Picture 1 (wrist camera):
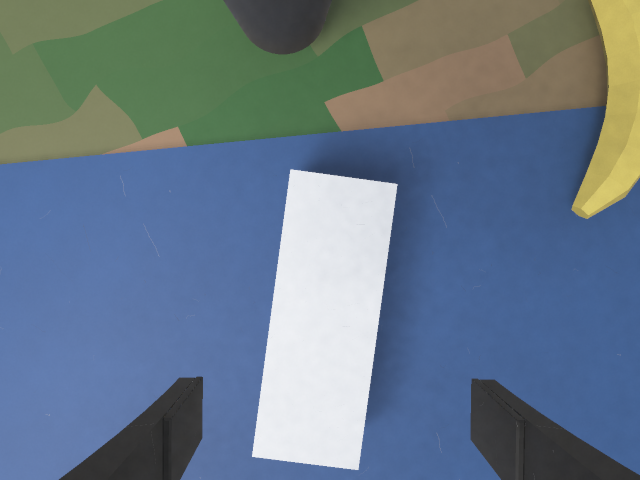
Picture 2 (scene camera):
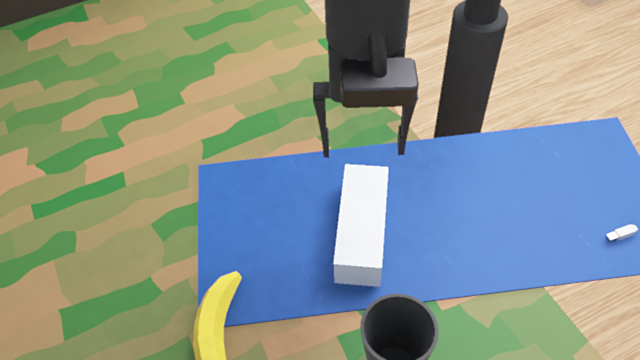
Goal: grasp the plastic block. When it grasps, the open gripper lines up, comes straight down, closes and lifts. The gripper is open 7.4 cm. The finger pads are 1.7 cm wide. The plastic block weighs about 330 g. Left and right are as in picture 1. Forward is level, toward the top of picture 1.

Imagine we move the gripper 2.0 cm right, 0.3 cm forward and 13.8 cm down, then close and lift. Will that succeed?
No.

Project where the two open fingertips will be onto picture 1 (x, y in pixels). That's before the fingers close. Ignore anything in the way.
[293, 311] and [424, 312]

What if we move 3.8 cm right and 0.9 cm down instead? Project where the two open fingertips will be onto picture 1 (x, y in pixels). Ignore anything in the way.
[339, 394] and [587, 396]

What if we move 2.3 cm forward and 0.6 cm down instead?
[207, 318] and [464, 321]

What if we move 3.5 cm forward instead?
[202, 280] and [470, 282]

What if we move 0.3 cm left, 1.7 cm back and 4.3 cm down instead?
[222, 410] and [424, 411]

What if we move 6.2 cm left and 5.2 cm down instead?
[71, 358] and [265, 359]

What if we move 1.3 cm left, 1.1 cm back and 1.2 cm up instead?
[139, 467] and [433, 468]

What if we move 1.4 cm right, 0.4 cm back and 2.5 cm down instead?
[264, 391] and [488, 392]
